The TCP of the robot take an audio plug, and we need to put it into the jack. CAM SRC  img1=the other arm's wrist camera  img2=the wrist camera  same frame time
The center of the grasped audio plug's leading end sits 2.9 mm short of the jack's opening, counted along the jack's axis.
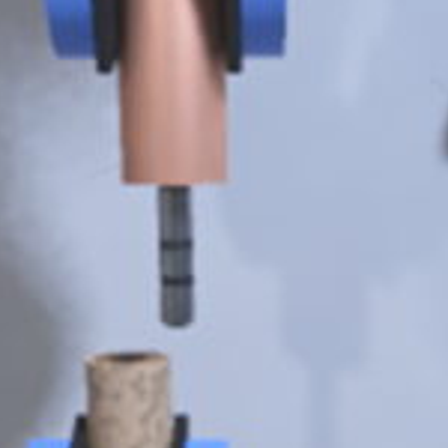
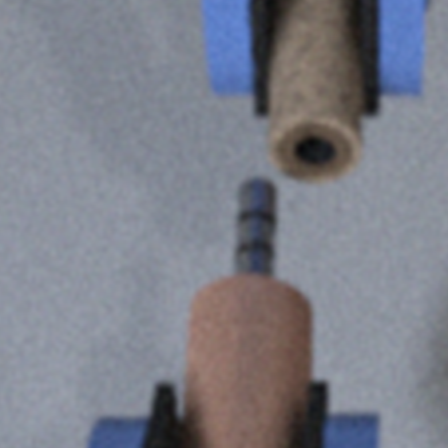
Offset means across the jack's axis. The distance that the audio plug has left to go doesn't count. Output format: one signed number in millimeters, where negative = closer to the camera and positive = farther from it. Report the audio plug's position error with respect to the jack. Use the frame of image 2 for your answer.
1.7
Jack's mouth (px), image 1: (127, 357)
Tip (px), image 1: (178, 326)
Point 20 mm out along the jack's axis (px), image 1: (121, 150)
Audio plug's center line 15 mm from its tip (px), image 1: (174, 172)
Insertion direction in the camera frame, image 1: [0.01, 0.97, 0.23]
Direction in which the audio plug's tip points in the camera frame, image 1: [0.01, 0.97, 0.23]
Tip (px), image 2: (258, 186)
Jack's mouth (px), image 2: (314, 150)
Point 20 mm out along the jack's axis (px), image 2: (309, 333)
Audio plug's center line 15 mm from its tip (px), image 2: (251, 323)
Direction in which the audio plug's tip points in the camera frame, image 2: [-0.01, -0.84, 0.54]
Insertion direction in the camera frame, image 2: [-0.01, -0.84, 0.54]
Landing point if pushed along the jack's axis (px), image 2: (260, 161)
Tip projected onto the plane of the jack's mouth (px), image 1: (178, 355)
